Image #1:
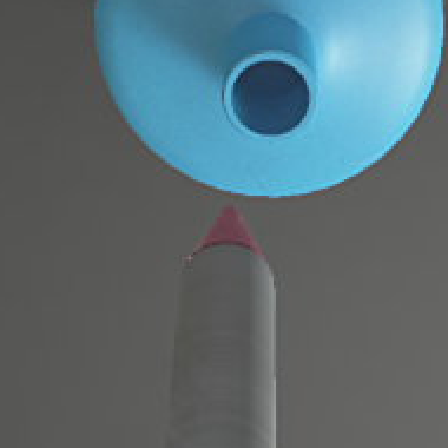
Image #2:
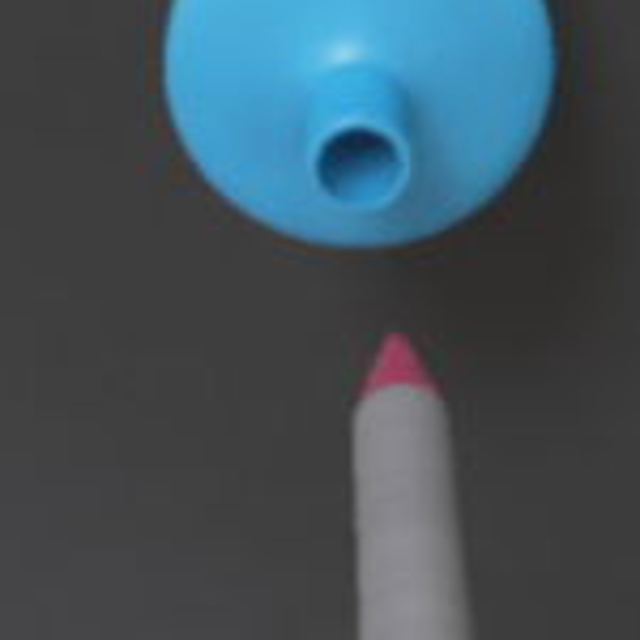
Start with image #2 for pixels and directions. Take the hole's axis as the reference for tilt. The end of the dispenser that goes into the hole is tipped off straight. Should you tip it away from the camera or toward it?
toward
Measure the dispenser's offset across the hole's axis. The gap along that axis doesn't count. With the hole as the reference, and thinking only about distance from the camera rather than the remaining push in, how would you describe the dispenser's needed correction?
Closer to the camera
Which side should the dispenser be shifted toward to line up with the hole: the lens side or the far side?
the lens side
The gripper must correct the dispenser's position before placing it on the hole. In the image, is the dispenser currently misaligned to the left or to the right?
To the right
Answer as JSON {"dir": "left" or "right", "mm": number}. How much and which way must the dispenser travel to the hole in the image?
{"dir": "left", "mm": 5}
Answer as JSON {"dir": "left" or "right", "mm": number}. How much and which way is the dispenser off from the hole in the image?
{"dir": "right", "mm": 5}
